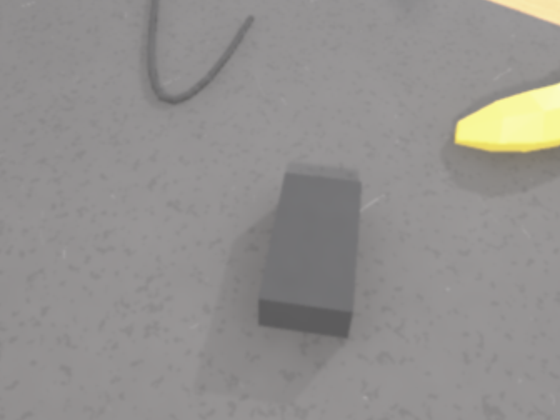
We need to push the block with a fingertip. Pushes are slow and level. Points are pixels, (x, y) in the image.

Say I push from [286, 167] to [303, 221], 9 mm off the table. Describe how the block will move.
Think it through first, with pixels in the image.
In the image, it goes mostly down.
The center of mass is at [313, 248].
The push's line passes through the center of mass.
Pushing down, through the center of mass, slides it with almost no turn.
Answer: It slides along with almost no turn.
